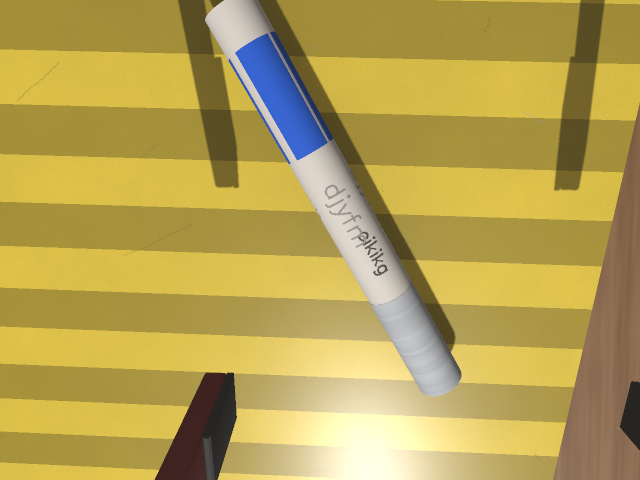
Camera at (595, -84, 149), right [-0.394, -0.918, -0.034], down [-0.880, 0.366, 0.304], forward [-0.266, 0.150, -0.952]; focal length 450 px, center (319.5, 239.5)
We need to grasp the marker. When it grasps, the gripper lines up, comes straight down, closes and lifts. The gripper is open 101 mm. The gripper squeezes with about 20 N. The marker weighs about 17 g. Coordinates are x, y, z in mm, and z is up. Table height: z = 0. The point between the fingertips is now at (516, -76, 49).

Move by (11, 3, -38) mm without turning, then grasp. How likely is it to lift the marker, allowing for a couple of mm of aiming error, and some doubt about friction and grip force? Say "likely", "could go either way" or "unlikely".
could go either way

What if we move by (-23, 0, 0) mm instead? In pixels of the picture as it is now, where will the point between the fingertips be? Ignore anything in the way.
(454, 463)

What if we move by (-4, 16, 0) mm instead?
(377, 430)

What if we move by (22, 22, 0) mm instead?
(318, 356)
